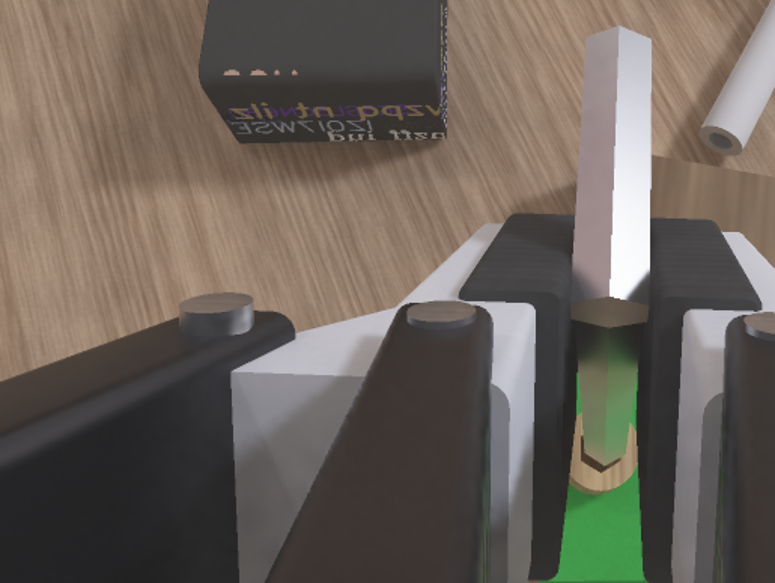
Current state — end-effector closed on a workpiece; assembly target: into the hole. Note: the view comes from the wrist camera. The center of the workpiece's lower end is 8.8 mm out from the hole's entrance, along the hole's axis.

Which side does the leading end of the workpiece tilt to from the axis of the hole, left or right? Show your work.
Leading end at (605, 442)
50 mm back along its center line: (608, 358)
If it were straight, that would be at (646, 391)
The difference has a component of 37.2 px left
At about 7.85 px/mm, that's 37.2 / 7.85 = 4.7 mm
Its upper end leans asin(4.7 / 50) = 5° that way, so its leading end points right
Answer: right
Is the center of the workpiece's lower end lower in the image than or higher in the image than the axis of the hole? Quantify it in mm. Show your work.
Leading end at (605, 442), hole at (600, 448)
Gap along the axis ≈ 8.8 mm
Pushed straight in, it lands at (600, 447)
Its miss has a component of 0.7 px up in the image
Scale that way ≈ 5.49 px/mm
Offset = 0.7 / 5.49 = 0.1 mm
Answer: higher, 0.1 mm
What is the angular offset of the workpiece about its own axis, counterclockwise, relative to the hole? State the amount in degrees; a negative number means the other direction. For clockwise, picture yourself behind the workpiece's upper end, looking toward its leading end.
-3
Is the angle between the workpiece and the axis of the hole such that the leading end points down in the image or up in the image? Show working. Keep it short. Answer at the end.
Leading end at (605, 442)
50 mm back along its center line: (608, 358)
If it were straight, that would be at (646, 391)
The difference has a component of 33.2 px up in the image
At about 8.0 px/mm, that's 33.2 / 8.0 = 4.2 mm
Its upper end leans asin(4.2 / 50) = 5° that way, so its leading end points down in the image
Answer: down
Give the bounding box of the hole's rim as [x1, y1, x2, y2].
[580, 425, 620, 471]
